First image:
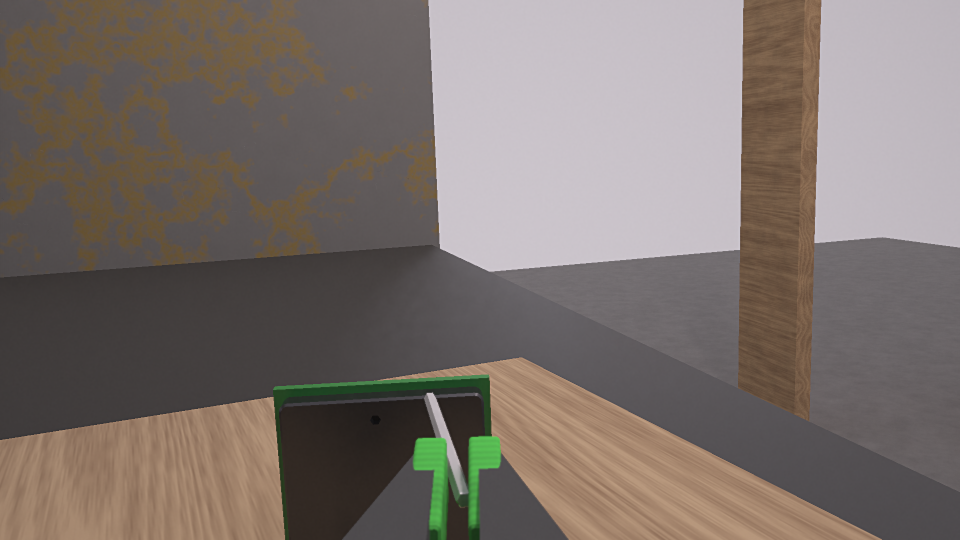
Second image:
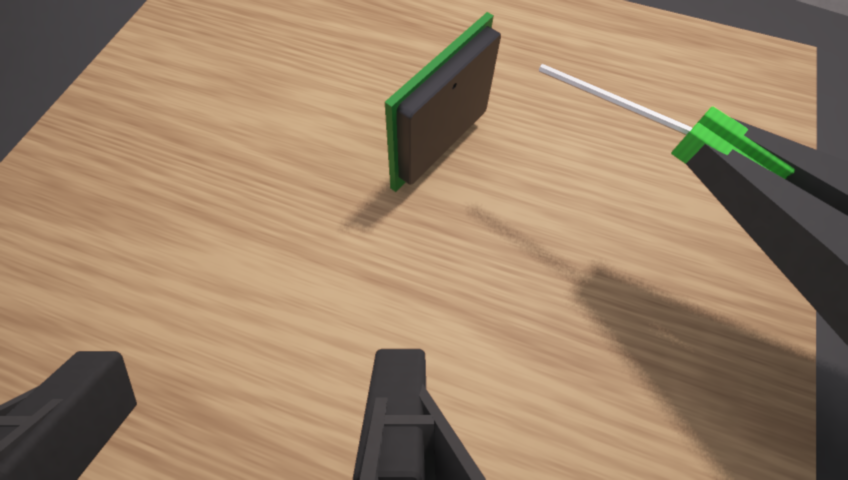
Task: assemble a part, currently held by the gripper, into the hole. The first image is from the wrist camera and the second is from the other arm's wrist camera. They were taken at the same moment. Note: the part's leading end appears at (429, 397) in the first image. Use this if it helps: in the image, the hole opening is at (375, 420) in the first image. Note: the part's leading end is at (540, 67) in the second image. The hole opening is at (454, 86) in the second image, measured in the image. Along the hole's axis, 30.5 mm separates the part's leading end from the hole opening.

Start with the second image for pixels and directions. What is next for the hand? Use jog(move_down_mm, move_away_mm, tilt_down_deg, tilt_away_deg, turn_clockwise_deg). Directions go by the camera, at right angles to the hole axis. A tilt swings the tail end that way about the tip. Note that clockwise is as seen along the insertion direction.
jog(25.1, -0.3, 6, 0, -1)
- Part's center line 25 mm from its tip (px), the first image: (437, 420)
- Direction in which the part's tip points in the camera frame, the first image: [-0.14, -0.08, 0.99]
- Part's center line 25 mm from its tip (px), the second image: (594, 91)
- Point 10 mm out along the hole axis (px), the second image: (471, 96)
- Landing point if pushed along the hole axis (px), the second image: (483, 35)
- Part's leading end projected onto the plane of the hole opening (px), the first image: (429, 369)
